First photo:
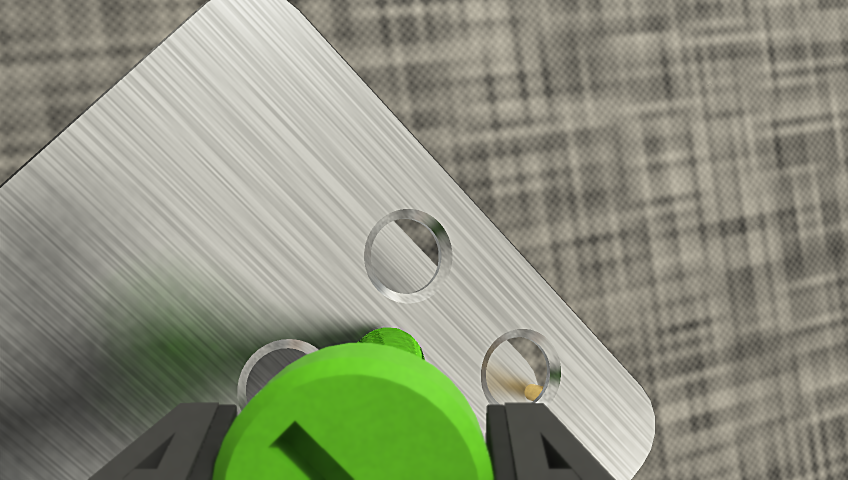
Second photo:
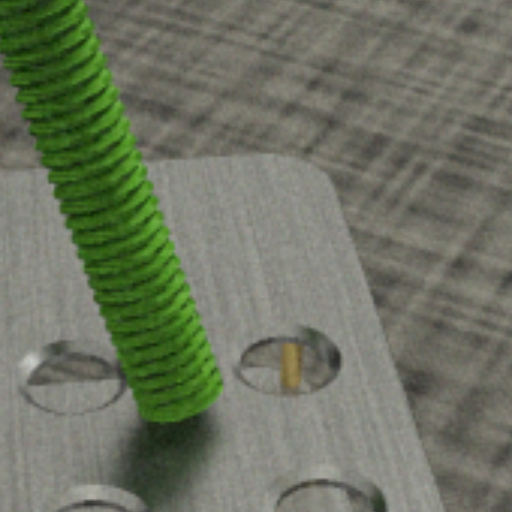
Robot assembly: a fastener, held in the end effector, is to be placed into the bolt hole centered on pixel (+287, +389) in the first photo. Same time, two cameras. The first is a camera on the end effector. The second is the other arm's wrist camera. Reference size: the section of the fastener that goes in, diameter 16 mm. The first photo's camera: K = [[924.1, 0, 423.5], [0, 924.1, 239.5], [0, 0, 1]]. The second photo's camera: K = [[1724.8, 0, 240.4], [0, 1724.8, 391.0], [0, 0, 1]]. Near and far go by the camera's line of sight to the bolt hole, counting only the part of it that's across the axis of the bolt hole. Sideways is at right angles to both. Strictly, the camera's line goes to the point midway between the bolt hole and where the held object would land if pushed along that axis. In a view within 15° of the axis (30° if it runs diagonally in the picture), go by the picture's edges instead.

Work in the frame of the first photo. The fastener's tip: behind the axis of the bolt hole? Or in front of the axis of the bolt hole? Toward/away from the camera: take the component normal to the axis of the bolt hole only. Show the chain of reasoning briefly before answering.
The first photo: tip at (388, 363), bolt hole at (287, 389)
The second photo: tip at (181, 398), bolt hole at (73, 376)
Let g be the gap along the axis, d the offset away from the first photo's camera, and s the offset downward in the first photo
s ≈ -12.8 mm
In the first photo it looks 15.7 mm out along the axis: 0.27 g + 0.96 d + 0.12 s = 15.7
In the second photo it looks -4.9 mm out along the axis: 0.76 g - 0.6 d - 0.25 s = -4.9
Solving: g = 2.9 mm, d = 17.1 mm
Answer: behind

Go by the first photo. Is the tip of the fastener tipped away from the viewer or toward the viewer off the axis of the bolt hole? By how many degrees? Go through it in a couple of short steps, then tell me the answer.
Tip at (388, 363)
50 mm back along its center line: (375, 411)
If it were straight, that would be at (492, 396)
The difference has a component of 93.2 px toward the viewer
At about 5.78 px/mm, that's 93.2 / 5.78 = 16.1 mm
Its rear end leans asin(16.1 / 50) = 19° that way, so its tip points away from the viewer
Answer: 19 degrees away

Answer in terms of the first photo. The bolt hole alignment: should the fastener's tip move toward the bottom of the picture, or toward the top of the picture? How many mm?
12.8 mm down

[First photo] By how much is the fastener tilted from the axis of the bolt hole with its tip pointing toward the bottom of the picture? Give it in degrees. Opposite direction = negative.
-11

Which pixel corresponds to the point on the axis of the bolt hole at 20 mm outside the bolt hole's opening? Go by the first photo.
(312, 403)

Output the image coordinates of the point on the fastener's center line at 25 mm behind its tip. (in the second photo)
(134, 273)

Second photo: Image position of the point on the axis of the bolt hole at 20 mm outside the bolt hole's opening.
(68, 286)

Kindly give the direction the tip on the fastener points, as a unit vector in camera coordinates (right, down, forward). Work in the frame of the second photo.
[0.30, 0.83, 0.47]

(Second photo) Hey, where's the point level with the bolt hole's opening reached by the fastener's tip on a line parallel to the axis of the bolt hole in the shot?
(181, 411)

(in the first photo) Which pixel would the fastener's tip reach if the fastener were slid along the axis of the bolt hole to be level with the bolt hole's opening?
(383, 362)
